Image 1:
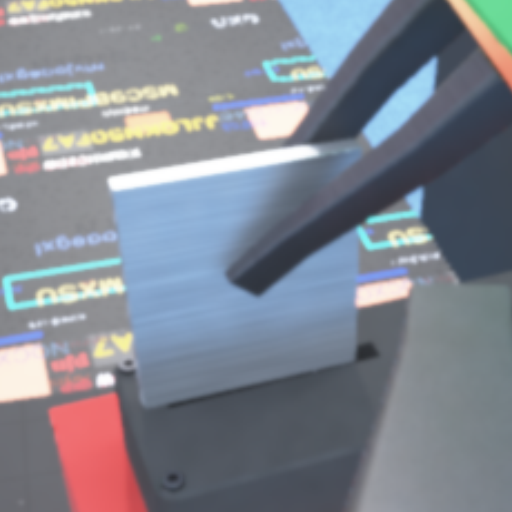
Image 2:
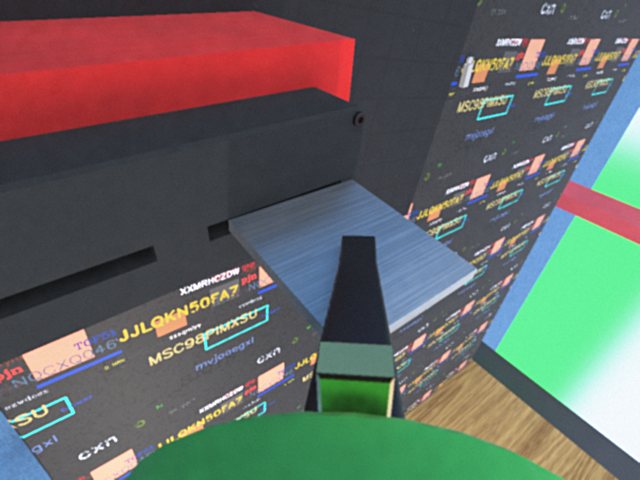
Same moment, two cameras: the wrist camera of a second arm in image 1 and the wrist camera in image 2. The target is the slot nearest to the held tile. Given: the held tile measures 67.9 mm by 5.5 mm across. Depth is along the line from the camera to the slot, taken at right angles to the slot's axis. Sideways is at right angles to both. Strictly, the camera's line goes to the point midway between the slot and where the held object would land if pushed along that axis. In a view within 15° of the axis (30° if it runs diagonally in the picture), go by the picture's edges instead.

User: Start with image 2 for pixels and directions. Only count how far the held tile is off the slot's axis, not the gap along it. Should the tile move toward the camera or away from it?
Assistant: toward

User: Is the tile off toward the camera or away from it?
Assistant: away

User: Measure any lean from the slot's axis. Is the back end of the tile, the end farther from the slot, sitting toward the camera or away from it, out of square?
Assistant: Away from it

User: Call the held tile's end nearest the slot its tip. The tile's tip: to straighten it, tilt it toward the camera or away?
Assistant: Away, by 3°.

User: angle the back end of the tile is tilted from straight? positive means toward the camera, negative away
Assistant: -3°

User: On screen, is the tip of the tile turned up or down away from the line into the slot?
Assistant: up

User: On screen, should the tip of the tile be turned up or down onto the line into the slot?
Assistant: down

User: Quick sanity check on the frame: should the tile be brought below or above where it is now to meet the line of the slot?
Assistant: Below
